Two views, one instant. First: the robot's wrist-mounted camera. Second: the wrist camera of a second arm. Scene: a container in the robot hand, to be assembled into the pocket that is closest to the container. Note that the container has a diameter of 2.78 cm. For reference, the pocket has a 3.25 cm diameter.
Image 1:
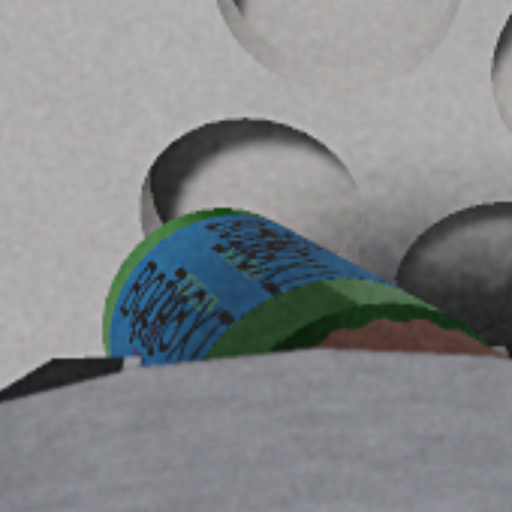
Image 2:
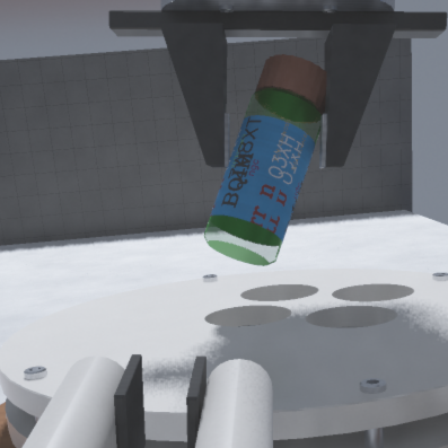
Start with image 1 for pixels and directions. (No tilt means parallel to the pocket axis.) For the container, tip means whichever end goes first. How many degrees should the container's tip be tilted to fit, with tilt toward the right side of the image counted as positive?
16.0°
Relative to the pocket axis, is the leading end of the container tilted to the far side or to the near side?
Far side
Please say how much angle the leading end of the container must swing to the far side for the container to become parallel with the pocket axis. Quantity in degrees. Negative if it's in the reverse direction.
-27.9
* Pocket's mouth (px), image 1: [252, 218]
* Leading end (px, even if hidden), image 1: [214, 316]
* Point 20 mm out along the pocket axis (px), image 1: [232, 302]
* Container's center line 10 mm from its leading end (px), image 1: [233, 335]
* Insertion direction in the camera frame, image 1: [0.01, -0.45, 0.89]
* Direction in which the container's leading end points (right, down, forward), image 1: [-0.38, -0.06, 0.92]
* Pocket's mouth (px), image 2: [248, 315]
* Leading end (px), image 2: [238, 253]
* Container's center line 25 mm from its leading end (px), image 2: [260, 188]
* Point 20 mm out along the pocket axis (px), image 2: [243, 261]
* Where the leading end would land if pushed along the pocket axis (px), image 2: [243, 315]
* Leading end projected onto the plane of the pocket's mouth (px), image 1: [239, 218]
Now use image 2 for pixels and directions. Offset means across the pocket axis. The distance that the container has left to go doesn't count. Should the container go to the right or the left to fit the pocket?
It should go to the right.
